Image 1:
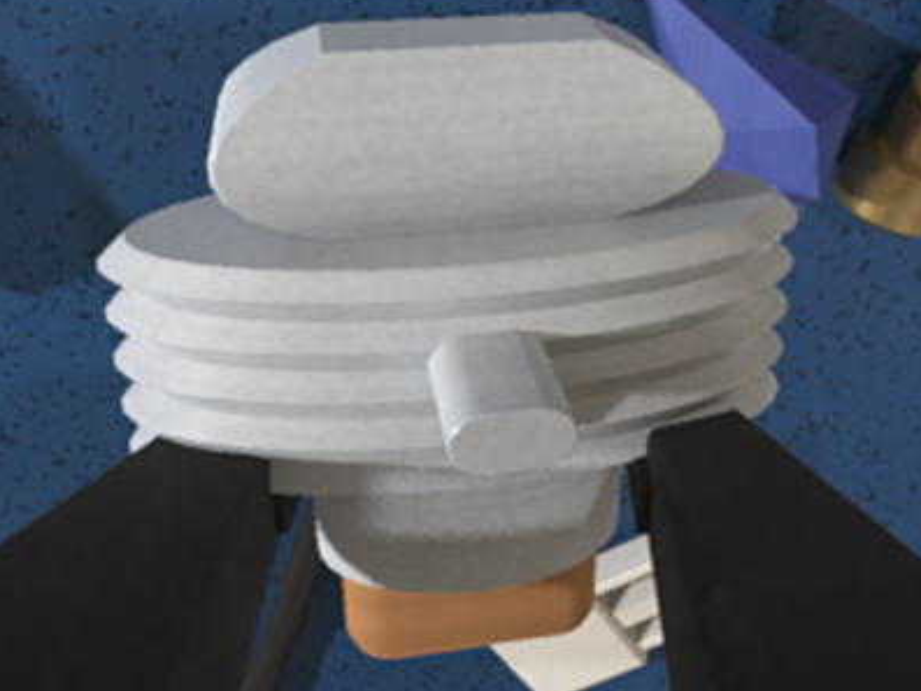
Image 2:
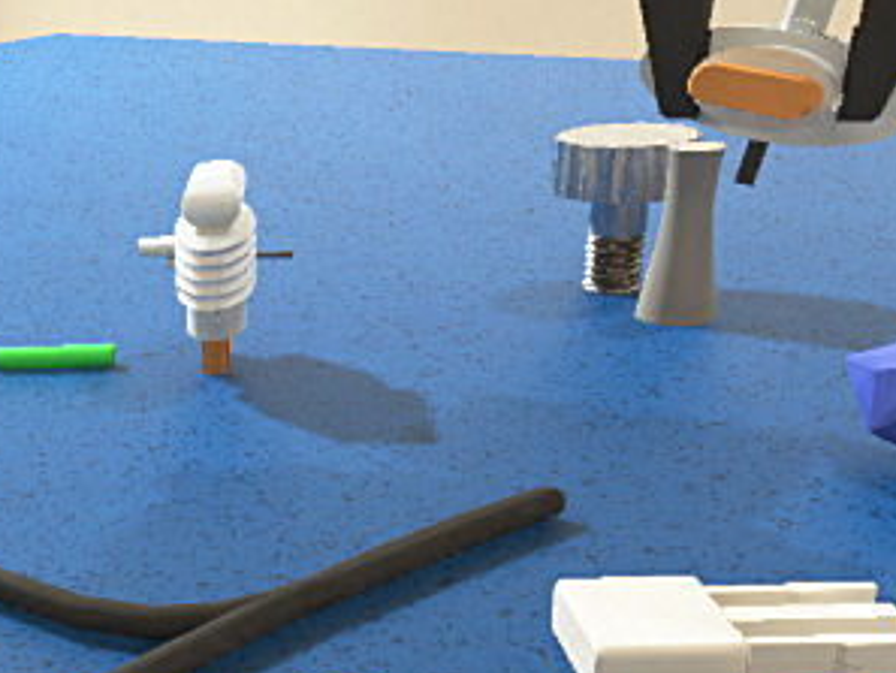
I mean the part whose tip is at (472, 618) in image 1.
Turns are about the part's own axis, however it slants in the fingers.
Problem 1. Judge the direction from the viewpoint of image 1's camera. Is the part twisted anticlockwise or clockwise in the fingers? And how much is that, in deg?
11° anticlockwise
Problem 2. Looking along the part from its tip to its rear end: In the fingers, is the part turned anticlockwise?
No
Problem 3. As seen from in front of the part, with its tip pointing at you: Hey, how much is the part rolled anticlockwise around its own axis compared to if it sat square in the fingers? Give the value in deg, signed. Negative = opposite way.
-11
